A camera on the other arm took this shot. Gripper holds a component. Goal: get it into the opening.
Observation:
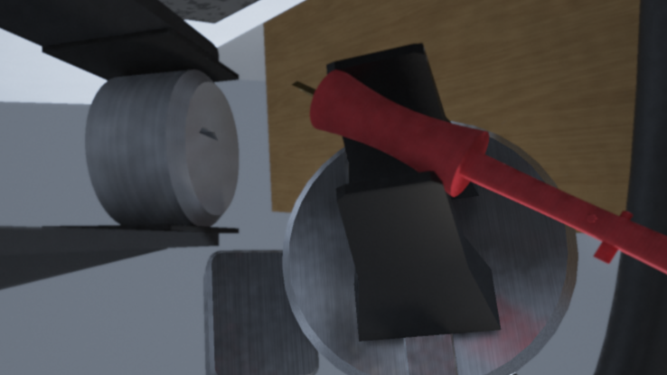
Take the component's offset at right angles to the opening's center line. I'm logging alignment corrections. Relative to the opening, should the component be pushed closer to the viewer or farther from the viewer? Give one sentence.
It should be pushed closer to the viewer.
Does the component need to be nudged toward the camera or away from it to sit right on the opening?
Toward it
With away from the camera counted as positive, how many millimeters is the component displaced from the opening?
9 mm
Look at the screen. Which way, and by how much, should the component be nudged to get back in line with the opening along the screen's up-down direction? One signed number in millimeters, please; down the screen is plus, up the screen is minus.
+6 mm
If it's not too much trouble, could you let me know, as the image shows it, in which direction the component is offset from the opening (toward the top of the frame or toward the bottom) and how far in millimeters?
Toward the top of the frame, 6 mm
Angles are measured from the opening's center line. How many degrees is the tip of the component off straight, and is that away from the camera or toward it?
20.3°, away from the camera
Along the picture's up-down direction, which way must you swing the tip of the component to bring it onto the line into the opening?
Downward
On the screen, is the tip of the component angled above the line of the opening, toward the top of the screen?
Yes
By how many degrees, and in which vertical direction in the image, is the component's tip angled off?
24.4° up
